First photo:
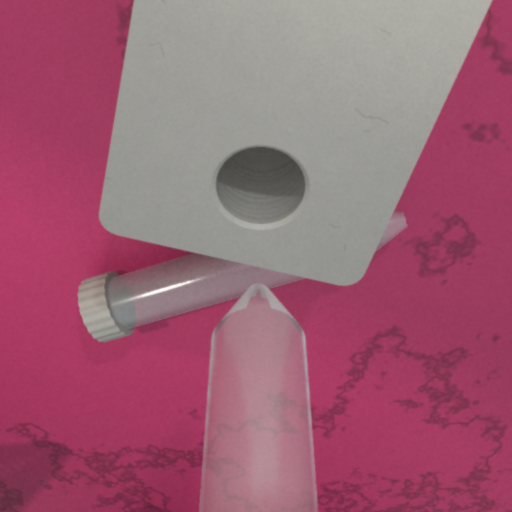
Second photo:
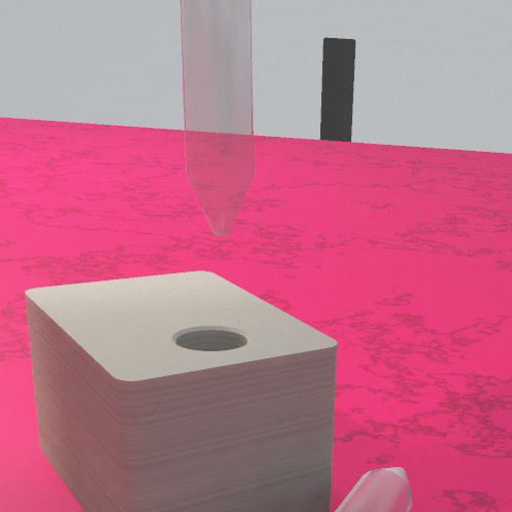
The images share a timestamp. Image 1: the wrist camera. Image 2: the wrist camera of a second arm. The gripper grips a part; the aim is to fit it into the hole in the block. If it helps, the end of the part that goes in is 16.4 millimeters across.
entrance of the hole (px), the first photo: (260, 189)
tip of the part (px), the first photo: (258, 292)
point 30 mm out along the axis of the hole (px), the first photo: (258, 278)
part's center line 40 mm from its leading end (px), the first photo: (258, 455)
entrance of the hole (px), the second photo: (211, 338)
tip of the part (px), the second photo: (221, 233)
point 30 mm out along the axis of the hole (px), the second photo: (210, 226)
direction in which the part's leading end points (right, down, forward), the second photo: [-0.03, 0.94, 0.33]
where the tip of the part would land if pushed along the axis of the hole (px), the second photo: (222, 341)
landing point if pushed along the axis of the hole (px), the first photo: (260, 206)
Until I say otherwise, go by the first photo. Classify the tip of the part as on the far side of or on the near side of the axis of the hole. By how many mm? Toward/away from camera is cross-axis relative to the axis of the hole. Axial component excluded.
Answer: far side, 4 mm
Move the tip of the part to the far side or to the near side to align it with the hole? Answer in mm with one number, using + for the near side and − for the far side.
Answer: 4
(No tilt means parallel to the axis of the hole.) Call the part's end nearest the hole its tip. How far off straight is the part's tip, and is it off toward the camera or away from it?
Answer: 3°, away from the camera
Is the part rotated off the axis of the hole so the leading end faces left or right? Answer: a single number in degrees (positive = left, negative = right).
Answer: 1
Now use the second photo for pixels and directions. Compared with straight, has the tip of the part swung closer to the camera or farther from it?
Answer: closer
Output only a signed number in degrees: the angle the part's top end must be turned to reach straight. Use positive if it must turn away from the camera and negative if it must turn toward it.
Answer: -3
